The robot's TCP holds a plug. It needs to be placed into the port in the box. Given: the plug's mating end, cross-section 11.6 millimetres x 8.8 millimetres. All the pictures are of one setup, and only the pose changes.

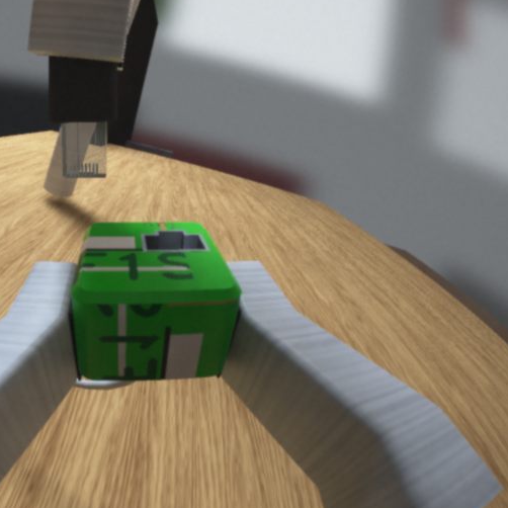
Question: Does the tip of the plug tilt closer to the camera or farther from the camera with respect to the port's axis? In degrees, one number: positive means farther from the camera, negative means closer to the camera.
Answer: -2.1
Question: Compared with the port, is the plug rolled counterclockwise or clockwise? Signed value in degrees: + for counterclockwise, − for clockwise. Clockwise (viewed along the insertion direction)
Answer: 0.0
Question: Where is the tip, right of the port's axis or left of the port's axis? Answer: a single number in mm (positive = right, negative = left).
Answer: -21.5
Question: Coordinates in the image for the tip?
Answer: (85, 175)

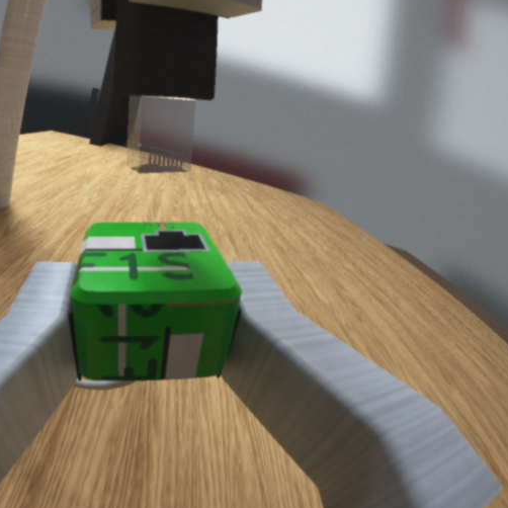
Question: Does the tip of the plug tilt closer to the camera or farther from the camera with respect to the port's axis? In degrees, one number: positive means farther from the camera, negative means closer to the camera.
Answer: -0.3
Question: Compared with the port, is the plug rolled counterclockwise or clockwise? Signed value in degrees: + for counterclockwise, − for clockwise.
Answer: 19.1
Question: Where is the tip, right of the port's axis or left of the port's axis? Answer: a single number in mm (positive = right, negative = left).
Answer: -4.1
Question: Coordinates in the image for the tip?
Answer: (158, 169)
